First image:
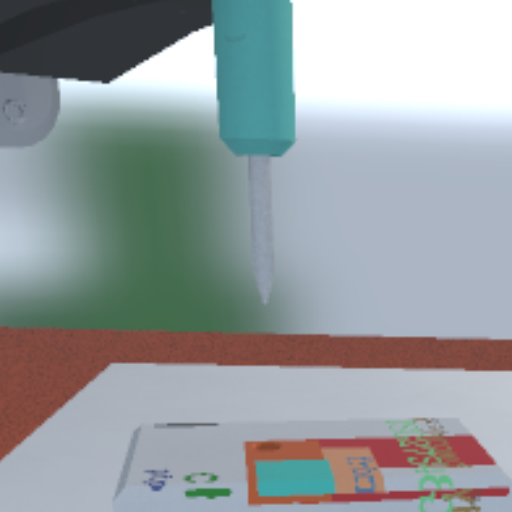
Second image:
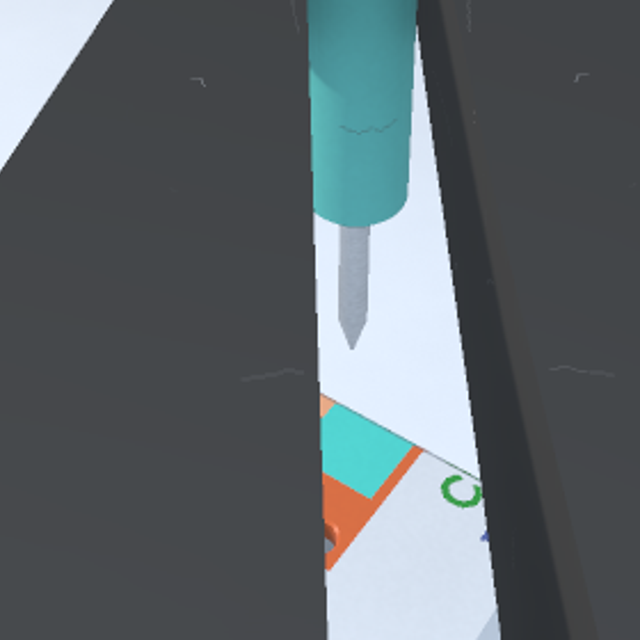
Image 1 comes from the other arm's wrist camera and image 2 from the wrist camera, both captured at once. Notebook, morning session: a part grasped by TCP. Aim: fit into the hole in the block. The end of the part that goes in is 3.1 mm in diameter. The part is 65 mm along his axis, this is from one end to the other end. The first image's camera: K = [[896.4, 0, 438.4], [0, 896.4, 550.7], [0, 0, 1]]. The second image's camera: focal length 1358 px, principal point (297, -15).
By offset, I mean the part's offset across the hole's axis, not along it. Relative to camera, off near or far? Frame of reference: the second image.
Far
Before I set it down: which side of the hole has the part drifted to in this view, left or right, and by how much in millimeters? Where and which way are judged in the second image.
Right, 3 millimeters
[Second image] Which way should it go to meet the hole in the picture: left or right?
Left
